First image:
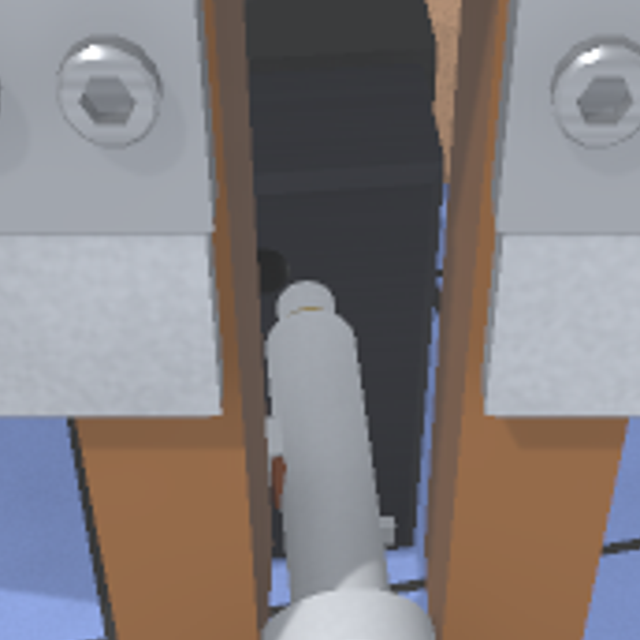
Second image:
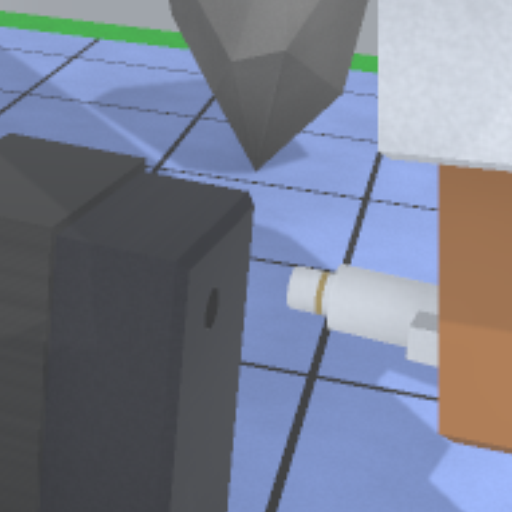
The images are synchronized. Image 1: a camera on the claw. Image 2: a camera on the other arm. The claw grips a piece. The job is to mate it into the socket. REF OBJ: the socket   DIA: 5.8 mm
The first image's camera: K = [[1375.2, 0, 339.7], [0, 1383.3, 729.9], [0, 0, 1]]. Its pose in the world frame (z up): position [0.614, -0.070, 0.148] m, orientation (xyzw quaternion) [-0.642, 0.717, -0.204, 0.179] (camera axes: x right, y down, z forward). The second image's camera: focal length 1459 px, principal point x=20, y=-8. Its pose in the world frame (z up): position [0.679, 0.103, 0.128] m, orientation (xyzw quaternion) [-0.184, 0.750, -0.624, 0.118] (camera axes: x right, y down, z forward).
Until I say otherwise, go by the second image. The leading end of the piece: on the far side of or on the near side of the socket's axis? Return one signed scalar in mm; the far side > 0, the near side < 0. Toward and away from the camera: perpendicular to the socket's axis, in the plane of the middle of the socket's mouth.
1.8

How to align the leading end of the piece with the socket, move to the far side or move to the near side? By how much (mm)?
near side, 1.8 mm
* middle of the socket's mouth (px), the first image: x=262, y=272
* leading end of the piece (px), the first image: x=305, y=302
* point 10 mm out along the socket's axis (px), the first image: x=270, y=339
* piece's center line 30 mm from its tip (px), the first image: x=334, y=542
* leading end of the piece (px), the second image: x=292, y=286
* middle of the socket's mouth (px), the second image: x=212, y=308
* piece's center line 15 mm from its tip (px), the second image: x=407, y=312
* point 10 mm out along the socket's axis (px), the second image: x=285, y=325
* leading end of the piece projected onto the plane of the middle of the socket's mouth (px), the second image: x=222, y=271
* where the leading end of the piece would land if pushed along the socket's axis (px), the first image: x=296, y=237
